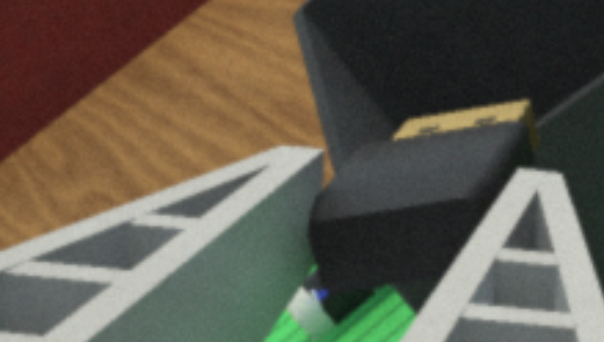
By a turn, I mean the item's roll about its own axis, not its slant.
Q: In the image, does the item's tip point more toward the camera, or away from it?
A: away

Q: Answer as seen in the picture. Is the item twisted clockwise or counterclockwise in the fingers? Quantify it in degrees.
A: counterclockwise, 16°

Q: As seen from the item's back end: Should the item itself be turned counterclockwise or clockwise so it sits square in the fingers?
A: clockwise
